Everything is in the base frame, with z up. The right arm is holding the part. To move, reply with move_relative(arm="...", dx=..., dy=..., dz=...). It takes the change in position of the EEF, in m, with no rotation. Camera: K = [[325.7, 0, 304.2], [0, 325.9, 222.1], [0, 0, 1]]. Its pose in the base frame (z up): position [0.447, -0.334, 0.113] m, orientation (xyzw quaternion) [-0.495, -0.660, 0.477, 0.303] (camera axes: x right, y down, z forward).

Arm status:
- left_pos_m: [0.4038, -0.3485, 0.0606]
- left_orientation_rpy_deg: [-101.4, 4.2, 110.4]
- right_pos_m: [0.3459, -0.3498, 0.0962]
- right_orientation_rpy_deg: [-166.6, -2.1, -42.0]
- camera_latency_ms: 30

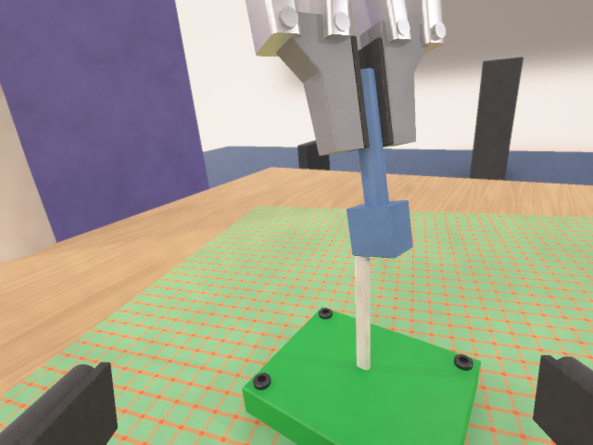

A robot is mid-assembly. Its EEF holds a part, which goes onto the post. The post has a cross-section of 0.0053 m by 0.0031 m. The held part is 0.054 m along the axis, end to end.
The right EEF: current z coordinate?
0.0962
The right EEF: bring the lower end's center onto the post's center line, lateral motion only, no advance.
move_relative(arm="right", dx=-0.0018, dy=-0.0067, dz=0.0000)
